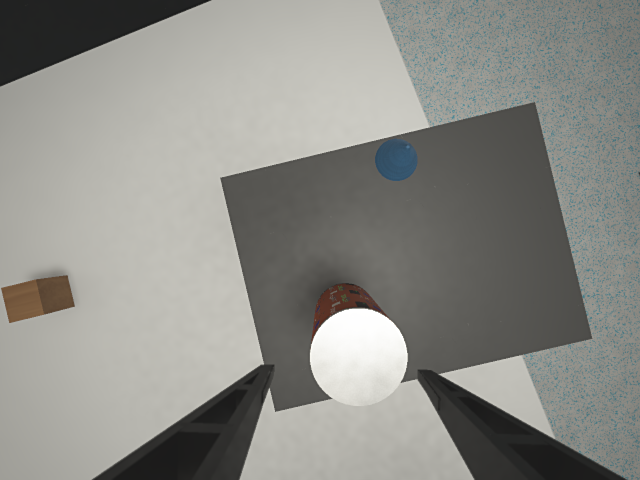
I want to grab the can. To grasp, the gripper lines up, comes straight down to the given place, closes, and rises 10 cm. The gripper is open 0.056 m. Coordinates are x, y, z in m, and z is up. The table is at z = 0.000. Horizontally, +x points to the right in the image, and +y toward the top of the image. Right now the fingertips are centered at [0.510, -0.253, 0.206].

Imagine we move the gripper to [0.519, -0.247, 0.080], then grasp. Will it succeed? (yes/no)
no
